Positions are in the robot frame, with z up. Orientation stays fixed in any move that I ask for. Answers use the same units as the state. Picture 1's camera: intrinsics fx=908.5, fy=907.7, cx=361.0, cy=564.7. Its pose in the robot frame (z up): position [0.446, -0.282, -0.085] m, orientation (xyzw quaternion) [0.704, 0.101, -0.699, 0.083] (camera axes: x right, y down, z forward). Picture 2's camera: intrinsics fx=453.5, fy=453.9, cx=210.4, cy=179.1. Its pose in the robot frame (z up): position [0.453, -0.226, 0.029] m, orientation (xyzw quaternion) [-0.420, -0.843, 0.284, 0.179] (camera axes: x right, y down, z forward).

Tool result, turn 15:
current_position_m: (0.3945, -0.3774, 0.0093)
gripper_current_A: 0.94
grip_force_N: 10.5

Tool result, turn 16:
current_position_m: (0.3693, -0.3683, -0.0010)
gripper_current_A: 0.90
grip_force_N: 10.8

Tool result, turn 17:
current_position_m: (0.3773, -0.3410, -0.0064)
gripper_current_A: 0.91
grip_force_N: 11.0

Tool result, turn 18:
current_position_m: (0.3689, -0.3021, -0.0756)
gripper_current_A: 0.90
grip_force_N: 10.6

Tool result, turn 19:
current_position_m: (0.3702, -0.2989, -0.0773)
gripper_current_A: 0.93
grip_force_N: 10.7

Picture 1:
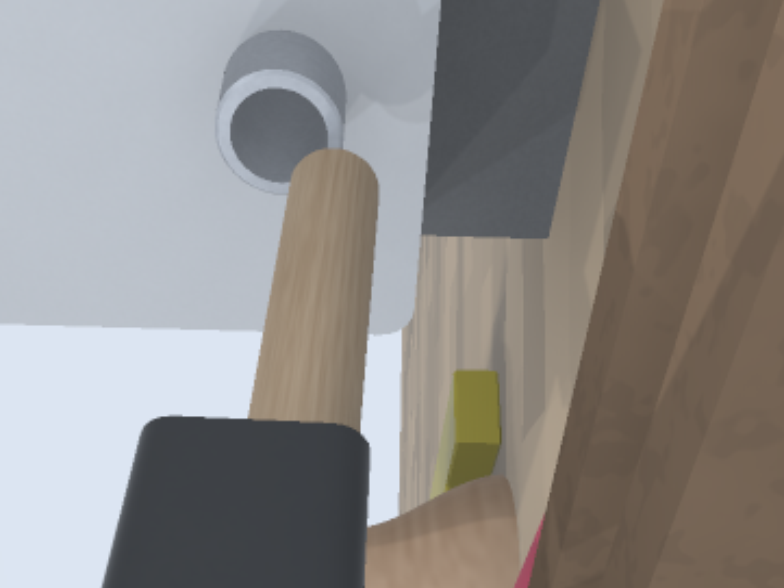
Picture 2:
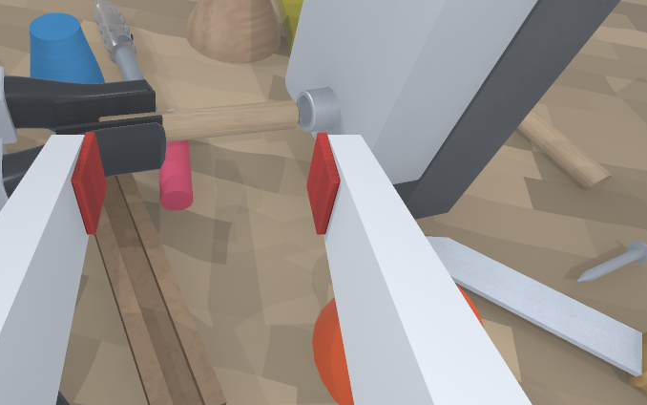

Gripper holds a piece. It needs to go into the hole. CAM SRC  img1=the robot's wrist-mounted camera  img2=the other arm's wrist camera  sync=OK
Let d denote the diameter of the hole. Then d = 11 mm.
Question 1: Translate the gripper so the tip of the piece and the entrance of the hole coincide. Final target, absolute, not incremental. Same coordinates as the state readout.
(0.3735, -0.2943, -0.0711)
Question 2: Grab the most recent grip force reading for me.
10.7 N
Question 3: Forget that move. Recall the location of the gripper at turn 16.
(0.3693, -0.3683, -0.0010)
